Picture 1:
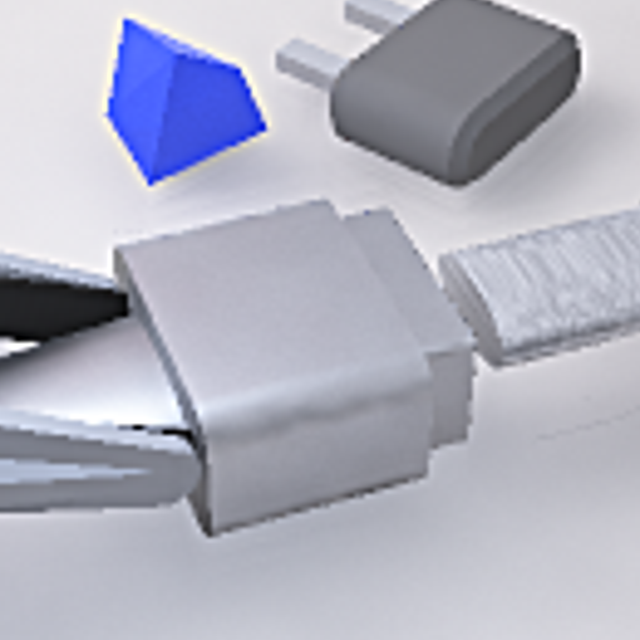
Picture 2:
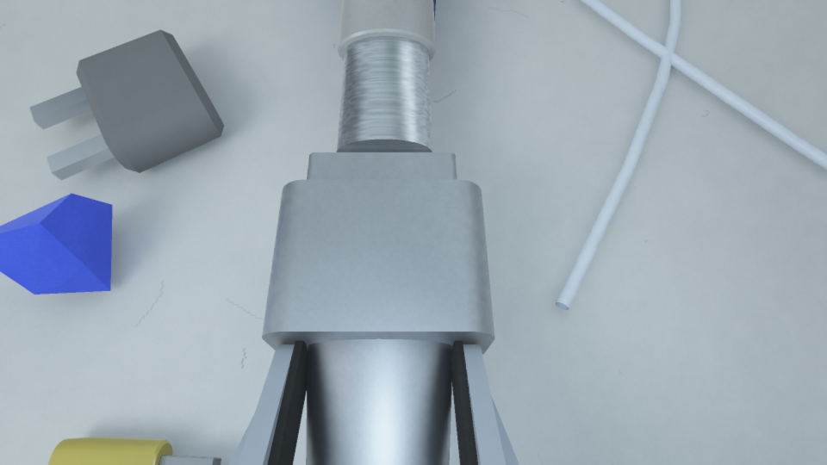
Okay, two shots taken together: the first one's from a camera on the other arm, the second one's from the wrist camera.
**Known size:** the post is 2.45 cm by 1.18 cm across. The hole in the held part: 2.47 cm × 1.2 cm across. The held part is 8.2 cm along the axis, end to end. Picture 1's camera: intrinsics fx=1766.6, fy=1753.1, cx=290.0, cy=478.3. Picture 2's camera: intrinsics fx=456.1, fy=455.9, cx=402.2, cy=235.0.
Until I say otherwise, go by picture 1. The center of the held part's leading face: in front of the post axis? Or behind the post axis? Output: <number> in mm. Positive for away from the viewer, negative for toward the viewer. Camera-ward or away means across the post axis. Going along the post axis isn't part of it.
0.0

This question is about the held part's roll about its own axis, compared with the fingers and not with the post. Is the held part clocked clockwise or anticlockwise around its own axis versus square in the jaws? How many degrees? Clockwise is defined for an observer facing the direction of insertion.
0.0 degrees

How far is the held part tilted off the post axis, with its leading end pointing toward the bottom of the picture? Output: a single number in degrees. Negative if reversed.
0.0

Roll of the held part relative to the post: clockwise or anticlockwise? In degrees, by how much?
0.0 degrees

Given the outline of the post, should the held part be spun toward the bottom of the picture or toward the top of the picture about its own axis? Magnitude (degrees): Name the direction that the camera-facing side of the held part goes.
0.0 degrees

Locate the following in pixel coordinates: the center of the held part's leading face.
(426, 321)

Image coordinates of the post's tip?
(470, 310)

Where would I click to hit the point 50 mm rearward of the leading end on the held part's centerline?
(105, 402)

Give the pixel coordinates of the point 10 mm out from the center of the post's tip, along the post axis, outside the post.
(409, 326)

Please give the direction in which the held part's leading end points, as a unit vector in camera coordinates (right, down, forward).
[0.94, -0.25, 0.24]

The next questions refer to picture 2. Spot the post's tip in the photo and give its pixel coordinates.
(384, 153)

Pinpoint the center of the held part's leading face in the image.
(383, 177)

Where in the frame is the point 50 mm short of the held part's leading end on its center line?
(379, 388)

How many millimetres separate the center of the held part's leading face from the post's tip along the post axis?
7.1 mm

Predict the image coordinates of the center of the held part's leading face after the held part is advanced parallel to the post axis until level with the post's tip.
(384, 153)

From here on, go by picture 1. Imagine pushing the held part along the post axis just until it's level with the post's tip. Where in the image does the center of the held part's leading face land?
(470, 310)

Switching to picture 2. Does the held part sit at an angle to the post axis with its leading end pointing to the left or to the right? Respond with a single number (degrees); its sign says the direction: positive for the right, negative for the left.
0.0
